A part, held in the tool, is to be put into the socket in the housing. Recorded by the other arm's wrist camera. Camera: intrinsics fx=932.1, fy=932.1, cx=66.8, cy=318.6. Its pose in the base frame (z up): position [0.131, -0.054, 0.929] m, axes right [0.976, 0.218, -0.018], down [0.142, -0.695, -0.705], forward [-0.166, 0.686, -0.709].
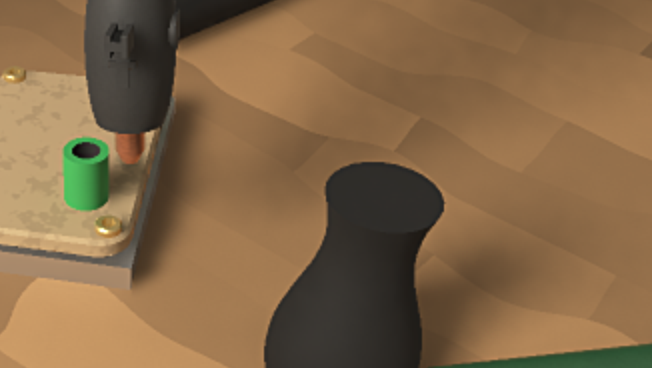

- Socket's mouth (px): (86,150)
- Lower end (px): (130,160)
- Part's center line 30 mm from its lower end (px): (130,23)
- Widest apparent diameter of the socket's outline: 29 px
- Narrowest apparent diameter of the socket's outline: 17 px
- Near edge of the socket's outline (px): (85,158)
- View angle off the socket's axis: 55°
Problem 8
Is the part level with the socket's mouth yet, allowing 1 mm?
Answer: No
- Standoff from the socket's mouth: 10 mm
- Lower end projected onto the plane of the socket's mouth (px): (128,195)
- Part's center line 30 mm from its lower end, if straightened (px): (134,34)
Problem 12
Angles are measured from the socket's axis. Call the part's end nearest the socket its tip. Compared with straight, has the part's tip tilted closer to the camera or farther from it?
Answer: Closer to the camera.
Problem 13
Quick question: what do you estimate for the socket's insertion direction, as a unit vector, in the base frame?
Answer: [0.00, 0.00, -1.00]
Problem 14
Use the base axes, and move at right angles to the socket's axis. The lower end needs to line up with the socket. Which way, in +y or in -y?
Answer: +y
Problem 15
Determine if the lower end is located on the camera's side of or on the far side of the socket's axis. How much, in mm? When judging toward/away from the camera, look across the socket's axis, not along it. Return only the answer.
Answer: Camera's side, 17 mm
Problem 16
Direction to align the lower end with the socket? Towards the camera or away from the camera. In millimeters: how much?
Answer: Away, 17 mm
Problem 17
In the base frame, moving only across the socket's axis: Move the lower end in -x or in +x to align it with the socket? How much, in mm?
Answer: -x, 13 mm
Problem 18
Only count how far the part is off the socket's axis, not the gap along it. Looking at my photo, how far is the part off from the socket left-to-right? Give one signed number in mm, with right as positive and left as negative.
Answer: +10 mm
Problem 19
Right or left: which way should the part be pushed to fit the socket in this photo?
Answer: It should be pushed to the left.
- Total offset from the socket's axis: 20 mm
